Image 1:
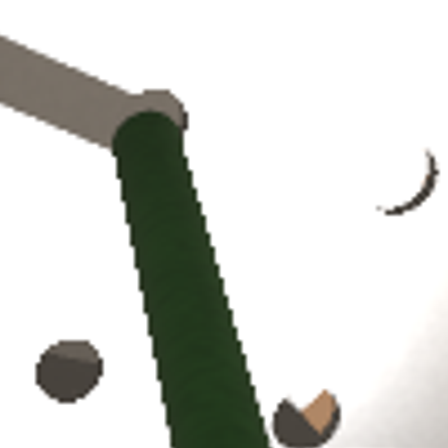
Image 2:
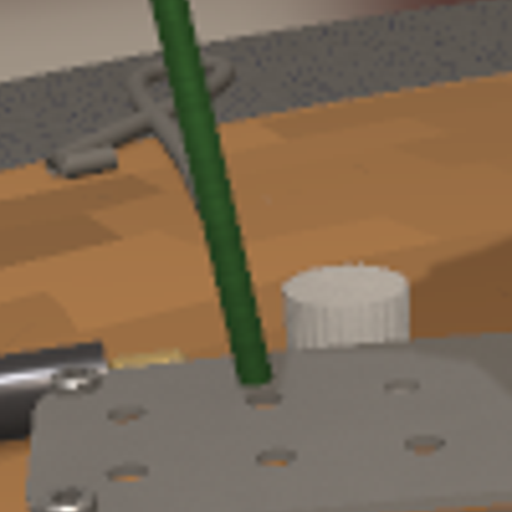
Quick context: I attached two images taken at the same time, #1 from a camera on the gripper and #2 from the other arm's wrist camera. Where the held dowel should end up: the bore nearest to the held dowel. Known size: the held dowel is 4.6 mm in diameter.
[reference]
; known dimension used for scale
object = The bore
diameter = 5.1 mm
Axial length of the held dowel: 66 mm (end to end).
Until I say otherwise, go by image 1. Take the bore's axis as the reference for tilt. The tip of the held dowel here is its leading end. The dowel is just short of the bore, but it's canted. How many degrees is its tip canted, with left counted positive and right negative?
-8.4°

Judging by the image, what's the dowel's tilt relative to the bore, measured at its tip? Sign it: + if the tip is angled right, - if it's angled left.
8.4°

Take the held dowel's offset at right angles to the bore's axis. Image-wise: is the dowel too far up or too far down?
Too far down

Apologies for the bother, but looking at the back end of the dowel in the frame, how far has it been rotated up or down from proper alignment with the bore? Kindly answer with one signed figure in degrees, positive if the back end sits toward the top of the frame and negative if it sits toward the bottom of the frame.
-5.4°

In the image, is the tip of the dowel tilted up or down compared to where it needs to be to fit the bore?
up

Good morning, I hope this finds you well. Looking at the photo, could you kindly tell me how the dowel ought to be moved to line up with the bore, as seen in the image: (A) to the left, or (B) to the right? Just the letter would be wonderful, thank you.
B
